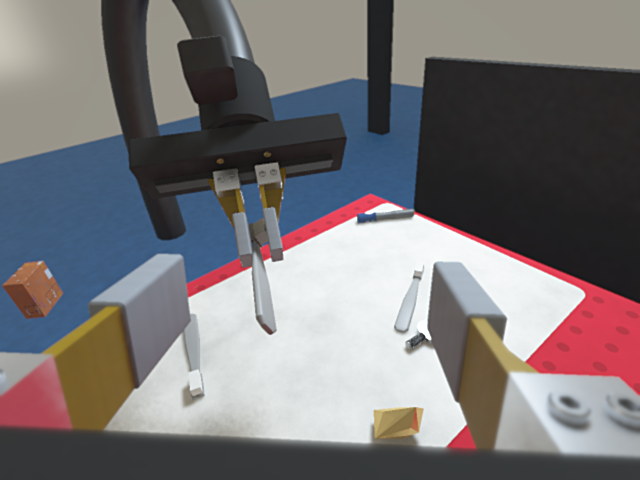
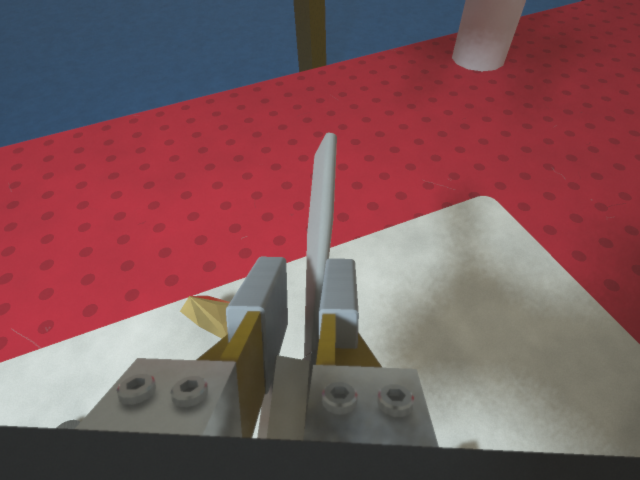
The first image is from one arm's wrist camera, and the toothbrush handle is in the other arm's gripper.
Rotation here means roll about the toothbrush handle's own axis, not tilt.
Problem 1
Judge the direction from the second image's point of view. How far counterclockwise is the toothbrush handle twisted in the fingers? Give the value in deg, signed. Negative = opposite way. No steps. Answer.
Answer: -24.9
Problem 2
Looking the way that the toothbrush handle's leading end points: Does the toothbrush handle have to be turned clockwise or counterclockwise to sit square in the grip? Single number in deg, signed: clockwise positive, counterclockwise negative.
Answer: -24.9
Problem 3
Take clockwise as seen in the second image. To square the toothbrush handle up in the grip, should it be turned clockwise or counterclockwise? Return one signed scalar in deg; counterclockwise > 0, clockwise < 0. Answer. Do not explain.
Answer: 24.9
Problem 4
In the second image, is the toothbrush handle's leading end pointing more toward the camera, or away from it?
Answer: Away
